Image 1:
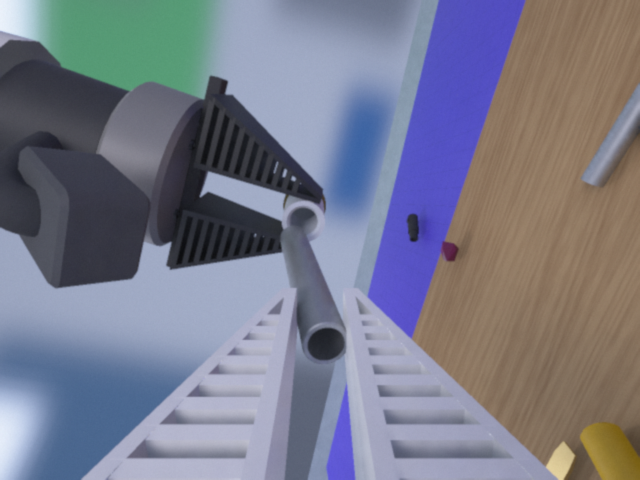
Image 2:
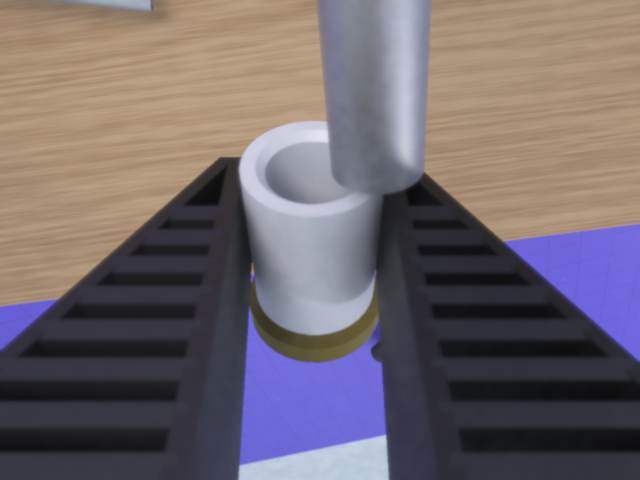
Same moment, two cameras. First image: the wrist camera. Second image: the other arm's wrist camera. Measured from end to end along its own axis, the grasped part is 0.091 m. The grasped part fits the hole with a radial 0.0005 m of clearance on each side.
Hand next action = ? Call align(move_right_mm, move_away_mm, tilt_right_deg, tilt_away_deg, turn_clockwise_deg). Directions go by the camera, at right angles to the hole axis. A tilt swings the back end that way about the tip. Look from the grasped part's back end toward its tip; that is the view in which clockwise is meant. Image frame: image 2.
align(-8.8, 1.6, 5, -6, 0)
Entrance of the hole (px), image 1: (303, 222)
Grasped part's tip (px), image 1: (293, 238)
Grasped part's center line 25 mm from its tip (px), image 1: (299, 256)
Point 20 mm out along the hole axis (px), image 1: (302, 236)
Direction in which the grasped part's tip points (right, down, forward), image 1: [-0.15, -0.30, 0.94]
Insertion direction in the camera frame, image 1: [-0.02, -0.34, 0.94]
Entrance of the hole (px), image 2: (312, 164)
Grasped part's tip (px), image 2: (377, 166)
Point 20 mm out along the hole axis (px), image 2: (310, 27)
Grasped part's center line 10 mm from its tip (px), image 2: (375, 98)
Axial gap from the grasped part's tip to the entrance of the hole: 1.3 mm
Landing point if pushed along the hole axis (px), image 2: (376, 173)
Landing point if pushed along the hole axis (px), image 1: (293, 237)
